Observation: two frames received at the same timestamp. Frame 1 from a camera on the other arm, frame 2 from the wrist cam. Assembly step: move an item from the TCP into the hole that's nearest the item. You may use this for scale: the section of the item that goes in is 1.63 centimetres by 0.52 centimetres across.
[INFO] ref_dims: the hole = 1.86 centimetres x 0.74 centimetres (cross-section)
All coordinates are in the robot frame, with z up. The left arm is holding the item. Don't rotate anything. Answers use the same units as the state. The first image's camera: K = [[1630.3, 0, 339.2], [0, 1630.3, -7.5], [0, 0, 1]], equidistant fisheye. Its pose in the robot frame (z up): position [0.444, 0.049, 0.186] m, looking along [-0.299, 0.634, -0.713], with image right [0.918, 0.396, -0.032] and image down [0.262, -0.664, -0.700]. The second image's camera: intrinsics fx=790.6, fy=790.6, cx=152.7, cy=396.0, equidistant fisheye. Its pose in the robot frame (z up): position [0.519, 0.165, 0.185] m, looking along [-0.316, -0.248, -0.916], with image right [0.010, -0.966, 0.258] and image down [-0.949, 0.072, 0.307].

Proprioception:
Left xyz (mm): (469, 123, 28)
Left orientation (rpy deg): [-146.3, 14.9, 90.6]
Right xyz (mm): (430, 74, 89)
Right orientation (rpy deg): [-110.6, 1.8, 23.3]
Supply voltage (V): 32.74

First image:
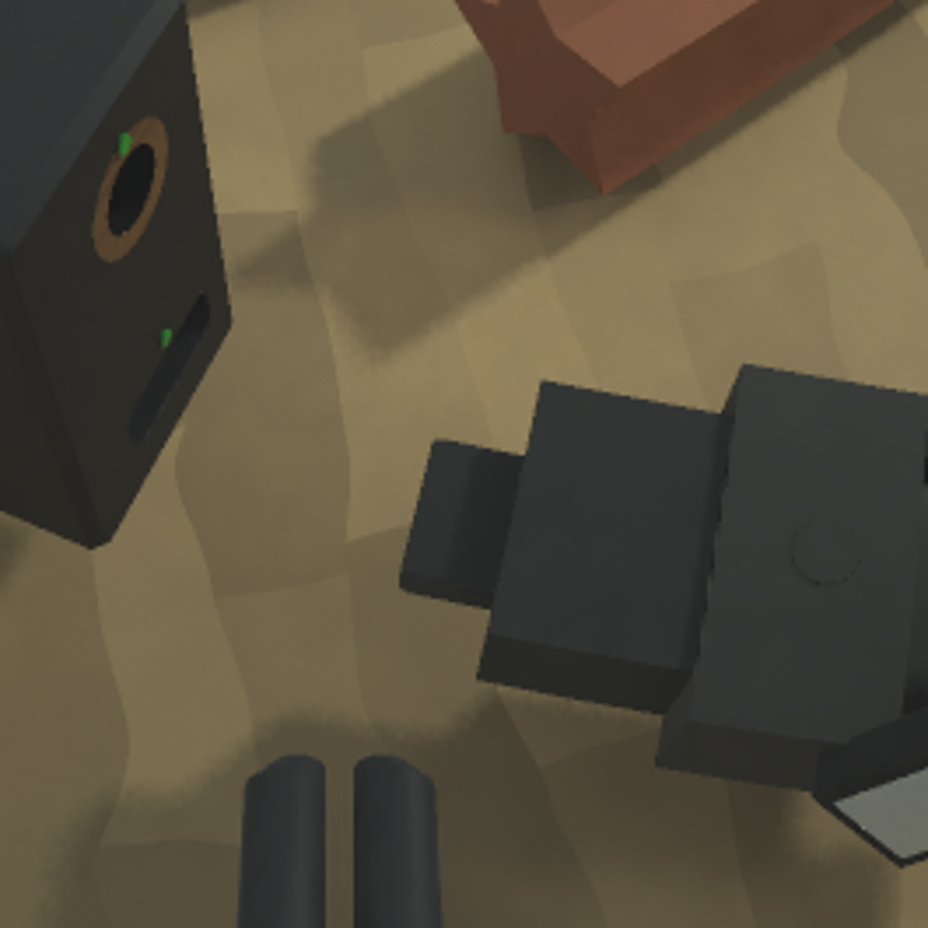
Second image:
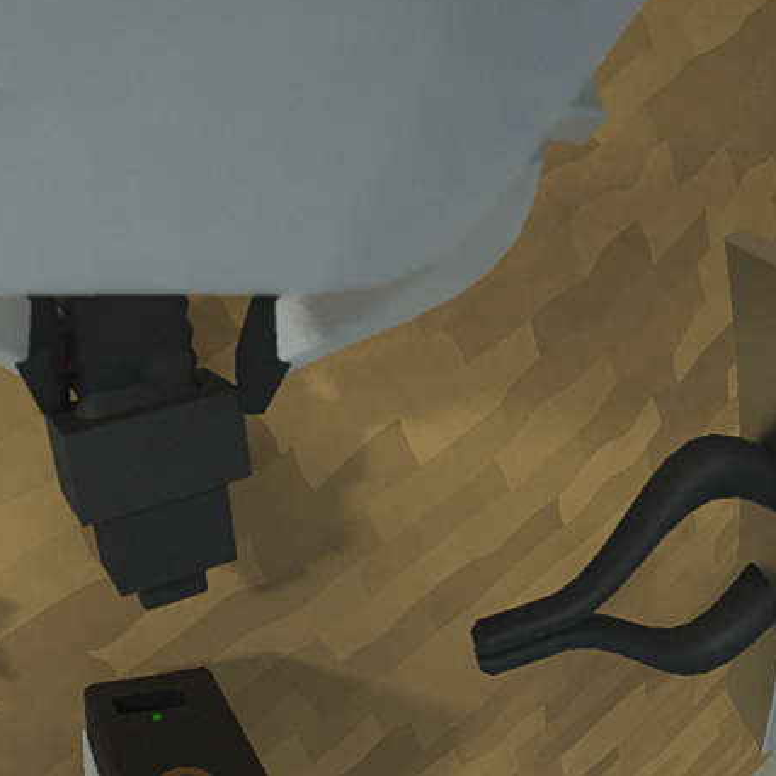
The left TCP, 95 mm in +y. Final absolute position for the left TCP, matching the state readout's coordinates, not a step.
(469, 218, 28)
